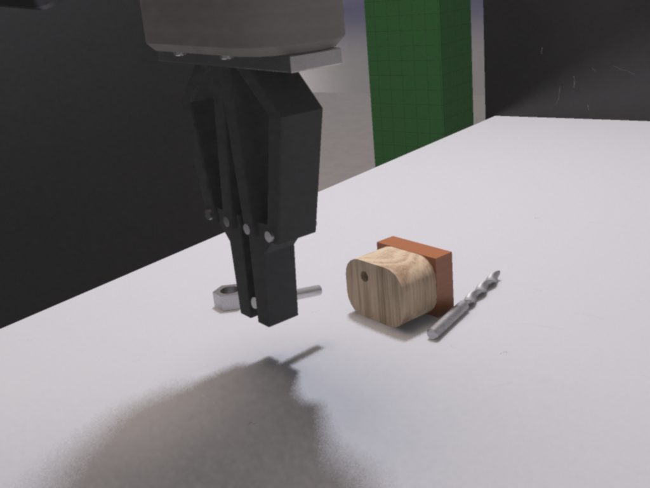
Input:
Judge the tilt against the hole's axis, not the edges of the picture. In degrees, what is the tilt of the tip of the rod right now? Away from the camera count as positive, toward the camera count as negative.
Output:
+6°

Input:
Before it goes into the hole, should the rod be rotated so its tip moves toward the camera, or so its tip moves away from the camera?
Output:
It should be rotated so its tip moves toward the camera.

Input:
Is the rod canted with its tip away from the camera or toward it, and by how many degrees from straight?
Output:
Tip away from the camera, 6°

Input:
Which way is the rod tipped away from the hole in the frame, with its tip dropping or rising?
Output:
dropping

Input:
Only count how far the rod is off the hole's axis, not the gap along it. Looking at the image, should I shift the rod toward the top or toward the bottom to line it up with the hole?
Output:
Shift it toward the bottom of the image.

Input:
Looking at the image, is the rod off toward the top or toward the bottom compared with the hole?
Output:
It's off toward the top of the image.

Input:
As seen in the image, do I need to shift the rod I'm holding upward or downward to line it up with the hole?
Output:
downward
